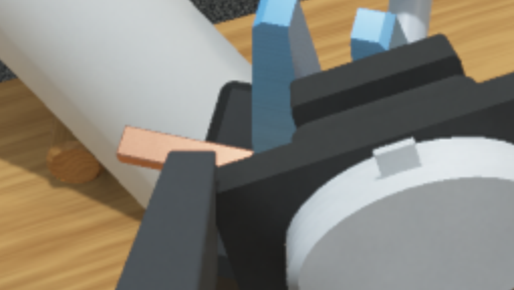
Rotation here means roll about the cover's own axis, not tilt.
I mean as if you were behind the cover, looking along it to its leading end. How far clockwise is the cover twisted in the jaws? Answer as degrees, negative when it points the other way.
-18.4
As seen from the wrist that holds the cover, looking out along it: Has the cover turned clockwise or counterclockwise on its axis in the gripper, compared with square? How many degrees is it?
counterclockwise, 18.4°
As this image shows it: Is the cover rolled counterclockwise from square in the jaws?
yes
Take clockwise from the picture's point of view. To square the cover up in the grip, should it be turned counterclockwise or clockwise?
clockwise
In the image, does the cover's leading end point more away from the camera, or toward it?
away
